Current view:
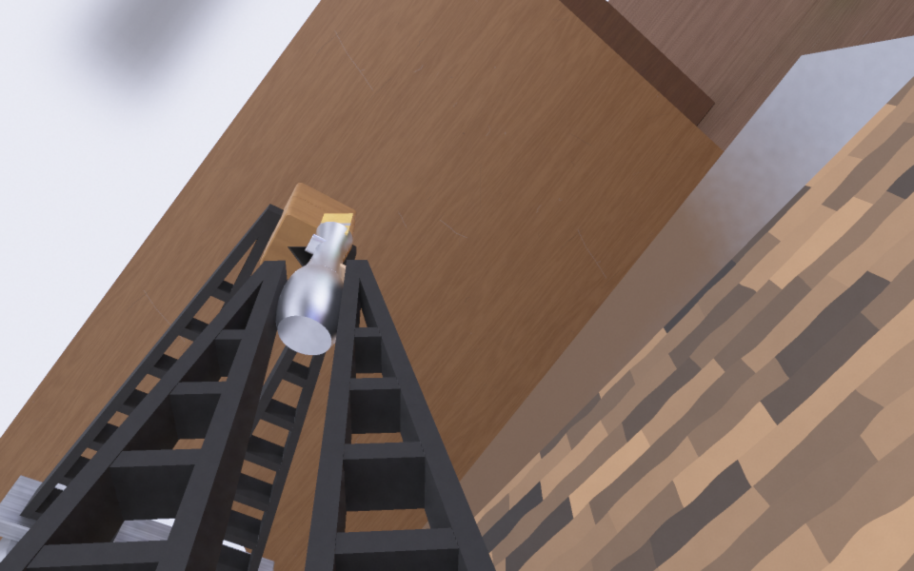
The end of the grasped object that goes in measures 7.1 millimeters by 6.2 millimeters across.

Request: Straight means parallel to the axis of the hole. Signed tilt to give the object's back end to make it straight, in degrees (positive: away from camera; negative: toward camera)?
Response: +2°

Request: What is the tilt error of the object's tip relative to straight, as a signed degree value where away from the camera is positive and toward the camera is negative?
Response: +2°

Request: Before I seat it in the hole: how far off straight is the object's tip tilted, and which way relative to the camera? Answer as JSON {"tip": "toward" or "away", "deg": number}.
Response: {"tip": "away", "deg": 2}

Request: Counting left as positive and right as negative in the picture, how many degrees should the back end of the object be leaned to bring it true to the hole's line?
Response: -2°

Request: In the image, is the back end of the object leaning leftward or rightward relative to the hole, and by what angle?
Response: Leftward, 2°

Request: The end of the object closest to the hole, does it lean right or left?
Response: It leans right.

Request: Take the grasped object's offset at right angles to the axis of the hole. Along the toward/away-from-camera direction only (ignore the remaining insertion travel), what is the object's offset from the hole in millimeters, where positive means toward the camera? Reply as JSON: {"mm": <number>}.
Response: {"mm": 12.1}

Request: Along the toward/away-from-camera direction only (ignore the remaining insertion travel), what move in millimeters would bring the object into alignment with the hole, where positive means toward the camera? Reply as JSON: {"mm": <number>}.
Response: {"mm": -12.1}

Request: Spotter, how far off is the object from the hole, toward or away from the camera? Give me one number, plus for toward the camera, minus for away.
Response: +12.1 mm

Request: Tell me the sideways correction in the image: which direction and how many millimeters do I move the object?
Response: Left, 6.1 mm

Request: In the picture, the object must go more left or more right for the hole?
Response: More left
